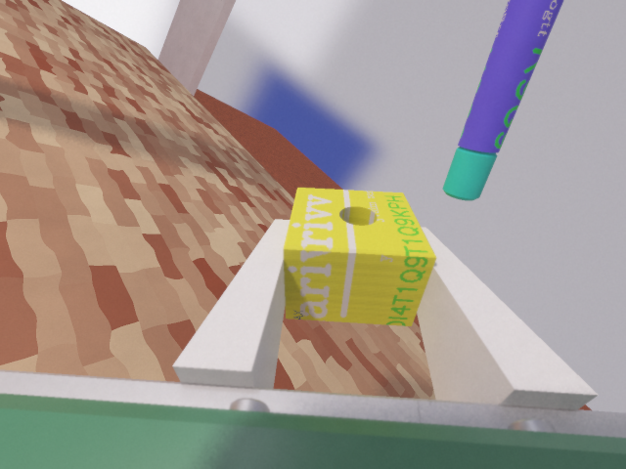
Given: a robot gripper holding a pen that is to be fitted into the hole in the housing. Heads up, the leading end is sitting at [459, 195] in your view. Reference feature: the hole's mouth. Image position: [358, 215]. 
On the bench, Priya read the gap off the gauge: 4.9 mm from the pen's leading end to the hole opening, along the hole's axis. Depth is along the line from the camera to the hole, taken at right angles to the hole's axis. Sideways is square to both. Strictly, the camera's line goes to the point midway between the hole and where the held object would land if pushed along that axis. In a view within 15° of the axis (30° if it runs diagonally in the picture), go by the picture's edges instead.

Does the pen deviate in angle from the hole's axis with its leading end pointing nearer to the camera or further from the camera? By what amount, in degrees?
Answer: Nearer, 6°
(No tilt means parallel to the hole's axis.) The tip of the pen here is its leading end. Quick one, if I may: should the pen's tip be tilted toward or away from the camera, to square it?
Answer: Away
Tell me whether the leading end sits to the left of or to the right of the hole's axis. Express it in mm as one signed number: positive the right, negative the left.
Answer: +25.6
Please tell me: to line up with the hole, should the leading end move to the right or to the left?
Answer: Left
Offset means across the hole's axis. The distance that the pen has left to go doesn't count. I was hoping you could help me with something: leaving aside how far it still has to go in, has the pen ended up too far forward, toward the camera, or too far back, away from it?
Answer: back
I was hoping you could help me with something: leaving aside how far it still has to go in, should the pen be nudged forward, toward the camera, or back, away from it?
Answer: forward
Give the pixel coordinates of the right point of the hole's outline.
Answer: [376, 219]
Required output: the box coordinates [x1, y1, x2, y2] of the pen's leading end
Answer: [445, 190, 474, 200]
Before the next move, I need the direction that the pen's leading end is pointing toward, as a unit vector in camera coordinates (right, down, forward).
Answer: [-0.10, 0.87, 0.49]
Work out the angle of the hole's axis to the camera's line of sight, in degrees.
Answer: 61°
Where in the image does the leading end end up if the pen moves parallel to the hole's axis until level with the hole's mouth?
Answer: [454, 210]
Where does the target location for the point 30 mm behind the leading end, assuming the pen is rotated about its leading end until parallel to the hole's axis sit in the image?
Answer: [503, 76]
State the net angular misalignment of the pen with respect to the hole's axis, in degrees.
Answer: 6°
